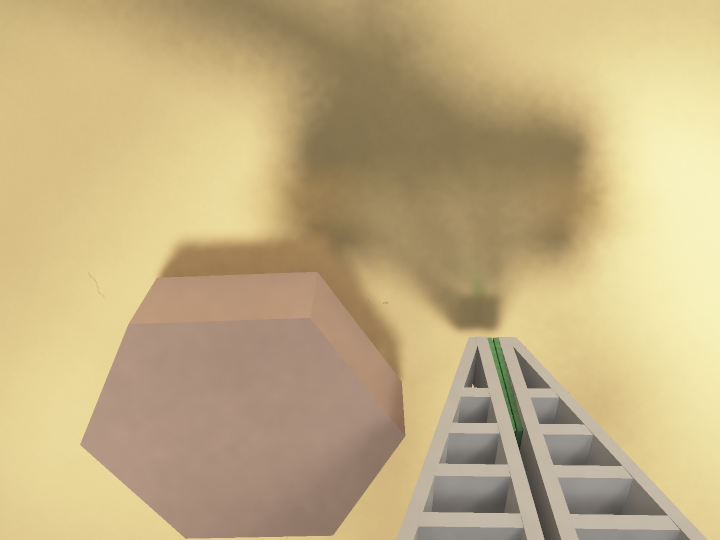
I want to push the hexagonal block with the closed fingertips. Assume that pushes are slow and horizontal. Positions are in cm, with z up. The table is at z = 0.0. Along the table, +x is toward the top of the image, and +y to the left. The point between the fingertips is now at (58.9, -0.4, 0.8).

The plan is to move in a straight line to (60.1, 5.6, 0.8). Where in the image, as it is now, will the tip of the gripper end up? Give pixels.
(211, 307)

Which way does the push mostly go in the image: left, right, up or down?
left

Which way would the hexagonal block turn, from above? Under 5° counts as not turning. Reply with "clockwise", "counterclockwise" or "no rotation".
counterclockwise
